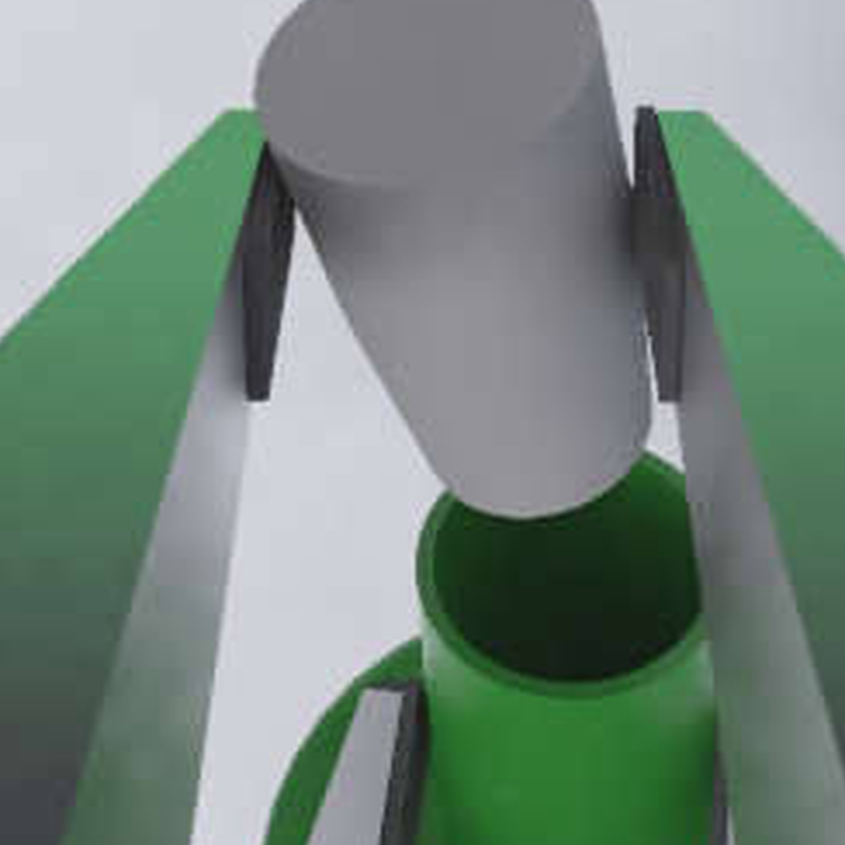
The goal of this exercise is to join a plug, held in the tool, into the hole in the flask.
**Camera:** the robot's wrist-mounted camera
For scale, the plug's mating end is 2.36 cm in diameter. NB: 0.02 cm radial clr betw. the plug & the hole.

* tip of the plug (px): [537, 420]
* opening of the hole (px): [571, 560]
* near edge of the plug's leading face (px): [539, 516]
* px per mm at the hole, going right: 11.7
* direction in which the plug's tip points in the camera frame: [0.22, 0.74, 0.64]
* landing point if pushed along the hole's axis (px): [542, 537]
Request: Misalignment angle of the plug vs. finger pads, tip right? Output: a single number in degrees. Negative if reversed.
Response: 12
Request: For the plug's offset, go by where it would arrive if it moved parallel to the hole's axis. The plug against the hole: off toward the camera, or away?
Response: away
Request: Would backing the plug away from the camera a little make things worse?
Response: Yes
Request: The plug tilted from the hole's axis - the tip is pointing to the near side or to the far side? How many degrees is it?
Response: 0°
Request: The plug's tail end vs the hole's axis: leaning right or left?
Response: left
